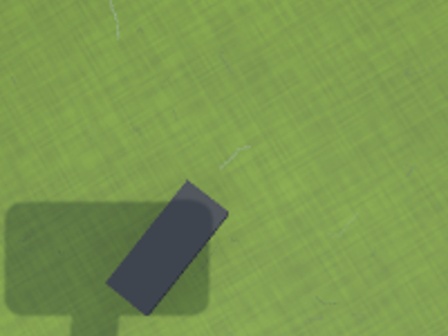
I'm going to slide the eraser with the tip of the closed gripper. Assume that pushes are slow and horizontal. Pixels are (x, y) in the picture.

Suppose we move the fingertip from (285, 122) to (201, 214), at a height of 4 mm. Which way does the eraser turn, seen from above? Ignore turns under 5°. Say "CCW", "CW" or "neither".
neither
